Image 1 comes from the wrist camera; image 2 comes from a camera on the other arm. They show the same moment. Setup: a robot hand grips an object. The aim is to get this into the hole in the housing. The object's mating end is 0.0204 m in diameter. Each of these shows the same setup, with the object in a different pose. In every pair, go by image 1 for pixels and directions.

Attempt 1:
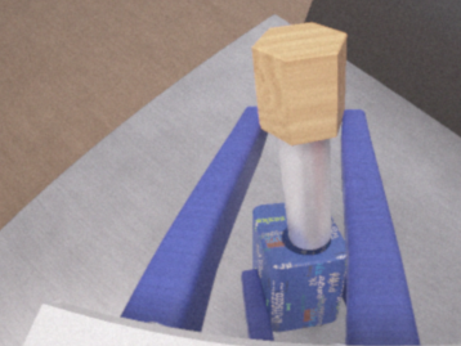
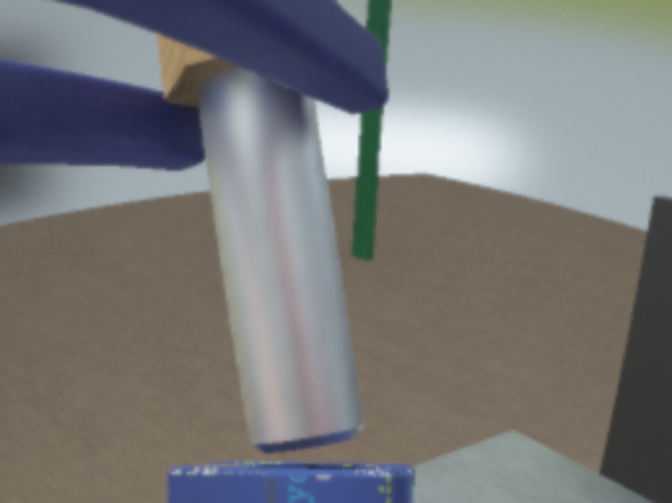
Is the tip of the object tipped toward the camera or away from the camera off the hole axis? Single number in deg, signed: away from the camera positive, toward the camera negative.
9
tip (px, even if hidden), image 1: (310, 235)
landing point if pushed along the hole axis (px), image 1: (309, 241)

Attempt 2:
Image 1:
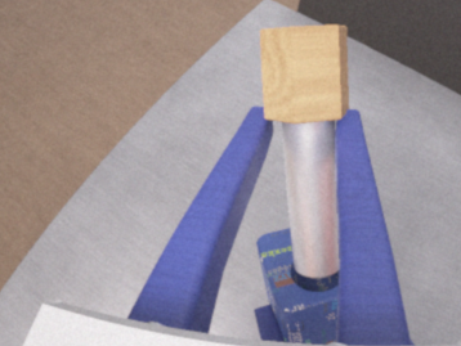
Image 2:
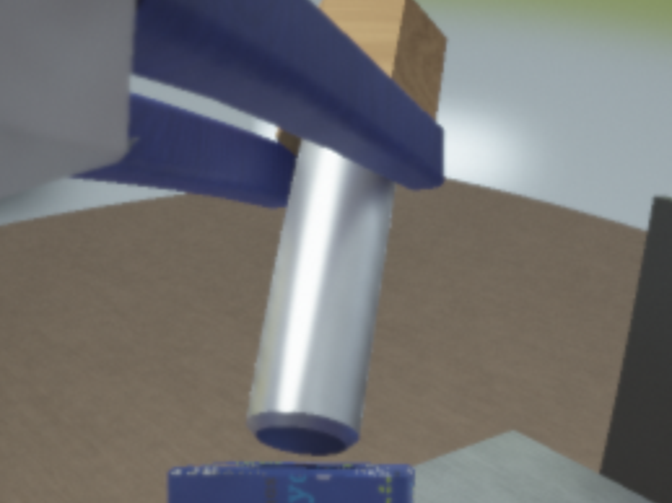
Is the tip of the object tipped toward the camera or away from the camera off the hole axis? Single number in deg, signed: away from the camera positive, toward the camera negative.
-19
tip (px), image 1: (318, 268)
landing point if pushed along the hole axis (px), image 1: (318, 274)

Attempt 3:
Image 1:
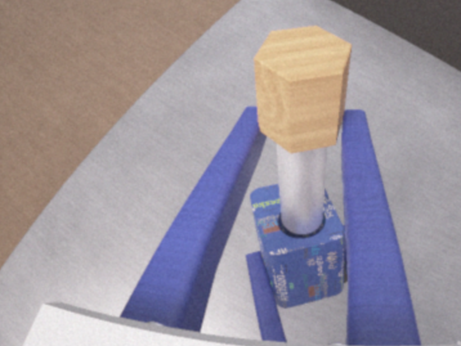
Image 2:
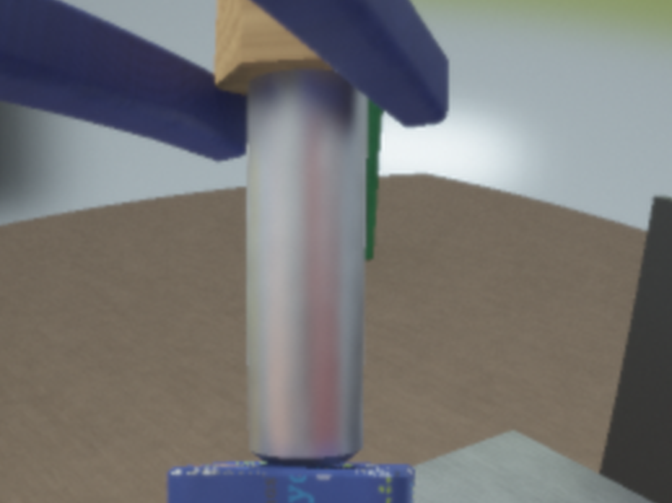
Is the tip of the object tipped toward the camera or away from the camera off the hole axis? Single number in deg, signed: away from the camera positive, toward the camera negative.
10
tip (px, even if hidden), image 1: (301, 218)
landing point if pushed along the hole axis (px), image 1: (302, 220)

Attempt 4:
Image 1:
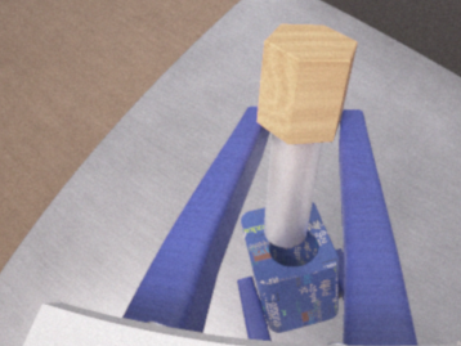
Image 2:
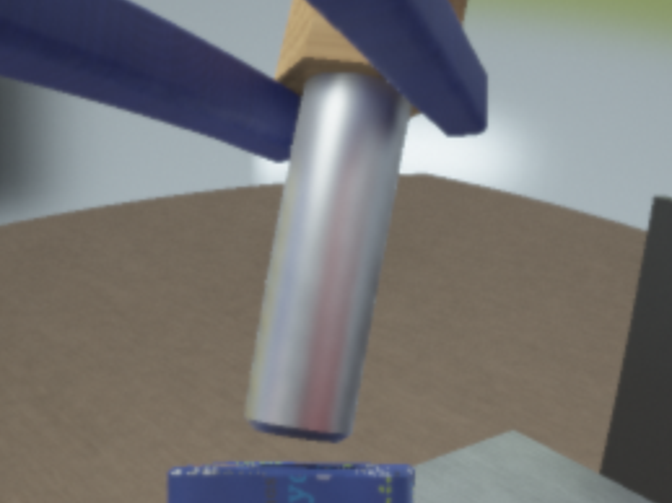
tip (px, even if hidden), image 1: (285, 233)
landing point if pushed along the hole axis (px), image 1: (286, 240)

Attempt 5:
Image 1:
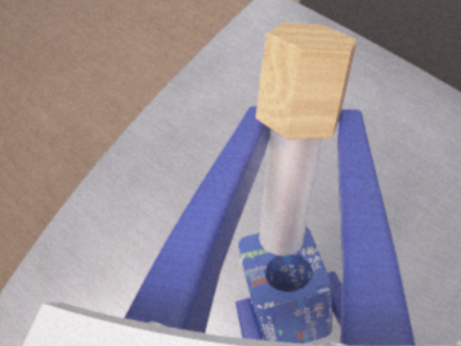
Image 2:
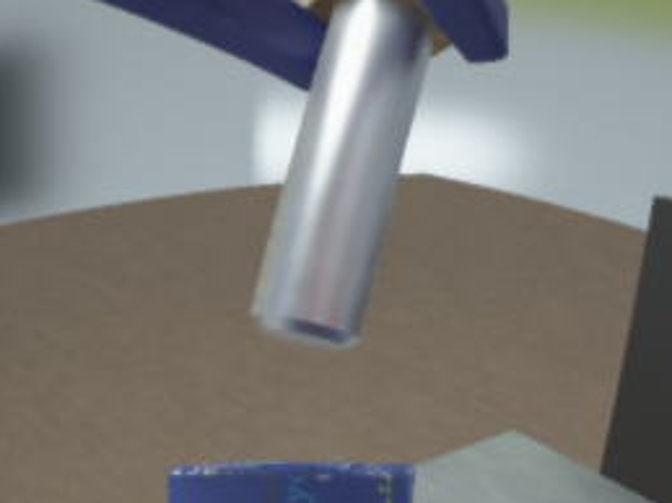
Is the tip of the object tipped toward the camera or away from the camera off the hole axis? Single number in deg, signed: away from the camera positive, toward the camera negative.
-3
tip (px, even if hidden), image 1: (280, 242)
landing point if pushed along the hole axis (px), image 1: (285, 270)

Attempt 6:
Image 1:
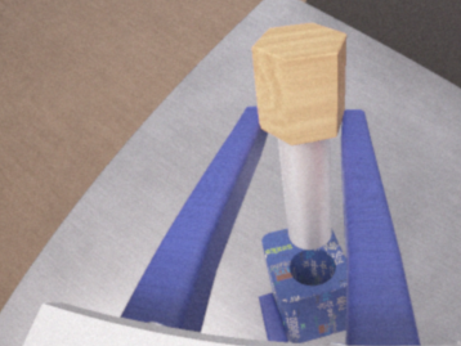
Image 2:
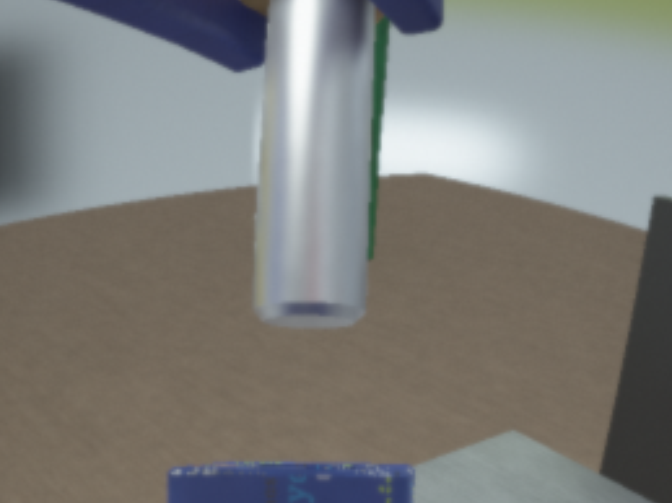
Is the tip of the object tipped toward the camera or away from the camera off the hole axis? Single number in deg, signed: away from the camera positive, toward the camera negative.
0
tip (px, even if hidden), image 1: (310, 235)
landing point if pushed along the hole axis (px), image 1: (312, 266)
